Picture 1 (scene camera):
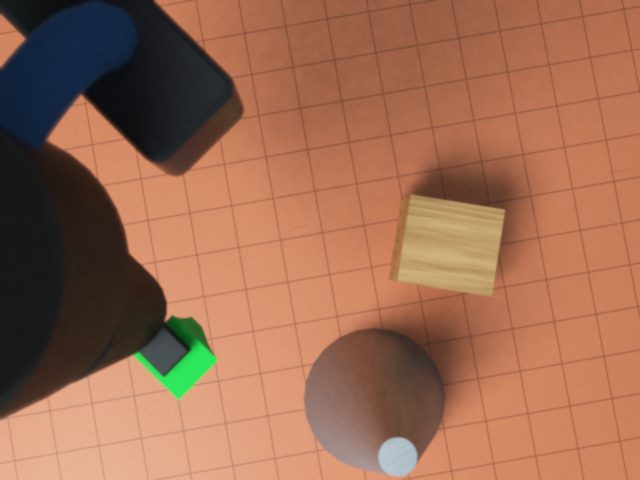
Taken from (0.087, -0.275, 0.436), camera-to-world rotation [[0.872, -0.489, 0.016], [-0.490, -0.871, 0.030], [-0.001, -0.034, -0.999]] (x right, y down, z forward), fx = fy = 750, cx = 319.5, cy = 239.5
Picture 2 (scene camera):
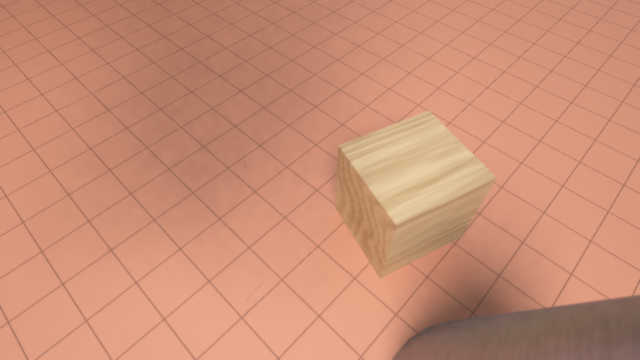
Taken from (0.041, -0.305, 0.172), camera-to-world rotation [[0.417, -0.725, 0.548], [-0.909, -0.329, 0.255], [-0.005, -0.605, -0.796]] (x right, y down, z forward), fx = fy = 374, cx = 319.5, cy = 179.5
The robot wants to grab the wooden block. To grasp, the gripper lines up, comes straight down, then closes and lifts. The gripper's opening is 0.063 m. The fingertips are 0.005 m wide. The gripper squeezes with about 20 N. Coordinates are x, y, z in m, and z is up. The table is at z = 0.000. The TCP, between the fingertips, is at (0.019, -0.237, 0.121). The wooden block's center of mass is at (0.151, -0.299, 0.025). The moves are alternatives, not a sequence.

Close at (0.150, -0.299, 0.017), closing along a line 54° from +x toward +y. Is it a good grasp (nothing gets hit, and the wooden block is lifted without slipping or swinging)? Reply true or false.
true

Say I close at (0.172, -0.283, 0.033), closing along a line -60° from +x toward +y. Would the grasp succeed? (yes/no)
no

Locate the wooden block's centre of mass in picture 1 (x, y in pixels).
(443, 246)

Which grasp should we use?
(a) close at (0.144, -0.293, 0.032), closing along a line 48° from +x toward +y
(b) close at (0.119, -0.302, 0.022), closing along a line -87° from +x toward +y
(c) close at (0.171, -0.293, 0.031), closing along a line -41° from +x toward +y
(a)

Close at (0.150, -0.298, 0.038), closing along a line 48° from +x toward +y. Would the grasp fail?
No

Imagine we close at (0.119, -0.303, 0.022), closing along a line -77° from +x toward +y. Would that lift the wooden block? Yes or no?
No

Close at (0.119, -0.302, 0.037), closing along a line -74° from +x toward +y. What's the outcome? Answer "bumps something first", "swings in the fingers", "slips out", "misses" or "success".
slips out

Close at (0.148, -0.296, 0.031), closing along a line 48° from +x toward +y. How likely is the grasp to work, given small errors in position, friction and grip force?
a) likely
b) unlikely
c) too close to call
a

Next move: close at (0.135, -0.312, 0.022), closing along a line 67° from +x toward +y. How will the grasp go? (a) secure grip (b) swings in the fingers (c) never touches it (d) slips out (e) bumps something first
e
